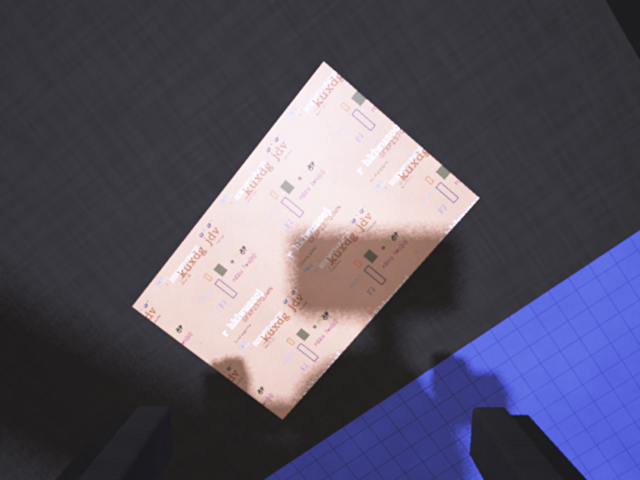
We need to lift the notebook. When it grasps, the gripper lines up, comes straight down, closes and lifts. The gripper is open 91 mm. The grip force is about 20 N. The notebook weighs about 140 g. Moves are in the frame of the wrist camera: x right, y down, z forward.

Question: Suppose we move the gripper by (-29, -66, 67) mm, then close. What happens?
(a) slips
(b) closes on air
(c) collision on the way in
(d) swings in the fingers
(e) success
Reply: c

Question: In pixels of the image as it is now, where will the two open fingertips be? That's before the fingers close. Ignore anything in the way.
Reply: (169, 224) and (355, 224)

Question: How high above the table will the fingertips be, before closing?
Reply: 8 mm
